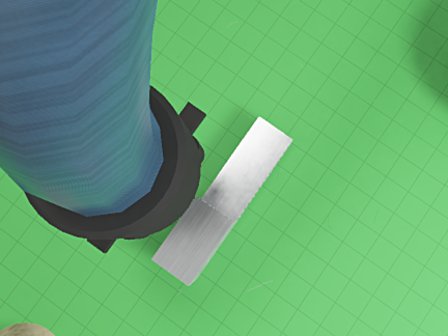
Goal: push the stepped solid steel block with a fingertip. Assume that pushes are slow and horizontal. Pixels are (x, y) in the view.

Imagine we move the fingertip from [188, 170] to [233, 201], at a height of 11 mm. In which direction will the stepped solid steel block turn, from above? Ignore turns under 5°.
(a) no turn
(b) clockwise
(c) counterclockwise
b
